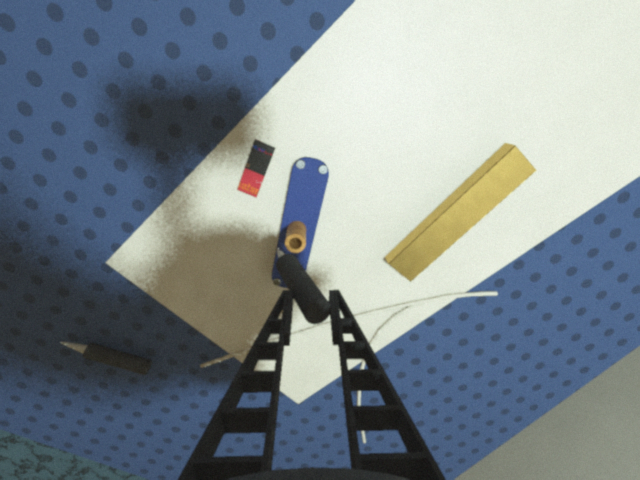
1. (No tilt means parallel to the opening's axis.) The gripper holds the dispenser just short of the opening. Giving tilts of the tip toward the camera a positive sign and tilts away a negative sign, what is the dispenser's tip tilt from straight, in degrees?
-5°

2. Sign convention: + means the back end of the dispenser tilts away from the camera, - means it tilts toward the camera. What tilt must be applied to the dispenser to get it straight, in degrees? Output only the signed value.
+5

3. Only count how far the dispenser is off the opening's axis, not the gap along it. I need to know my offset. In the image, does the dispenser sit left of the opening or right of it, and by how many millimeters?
Left of it, 11 mm

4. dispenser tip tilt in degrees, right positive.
-19

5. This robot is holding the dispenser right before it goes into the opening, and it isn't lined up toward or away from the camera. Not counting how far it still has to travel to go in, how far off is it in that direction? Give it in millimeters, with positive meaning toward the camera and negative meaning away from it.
-2 mm

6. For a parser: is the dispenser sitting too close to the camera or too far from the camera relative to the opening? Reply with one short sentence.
It is too far from the camera.
